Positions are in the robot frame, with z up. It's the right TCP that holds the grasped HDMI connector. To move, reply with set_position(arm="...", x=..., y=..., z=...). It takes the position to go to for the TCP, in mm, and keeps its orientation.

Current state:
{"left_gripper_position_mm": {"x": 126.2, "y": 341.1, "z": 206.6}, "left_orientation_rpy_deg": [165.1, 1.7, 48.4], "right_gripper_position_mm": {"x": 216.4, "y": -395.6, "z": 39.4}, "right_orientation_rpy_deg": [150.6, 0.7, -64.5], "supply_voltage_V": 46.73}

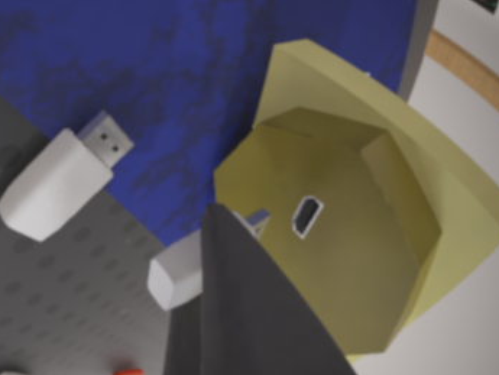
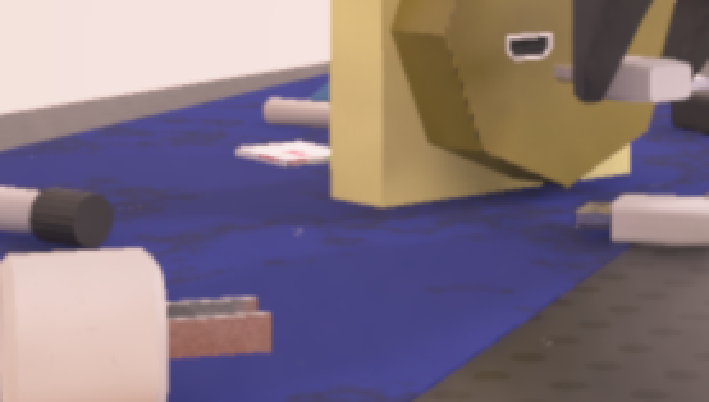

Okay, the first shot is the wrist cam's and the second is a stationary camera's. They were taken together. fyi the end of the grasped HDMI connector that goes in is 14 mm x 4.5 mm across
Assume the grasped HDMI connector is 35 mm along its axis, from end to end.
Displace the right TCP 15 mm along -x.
set_position(arm="right", x=201.4, y=-395.6, z=39.4)

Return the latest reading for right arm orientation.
[150.6, 0.7, -64.5]
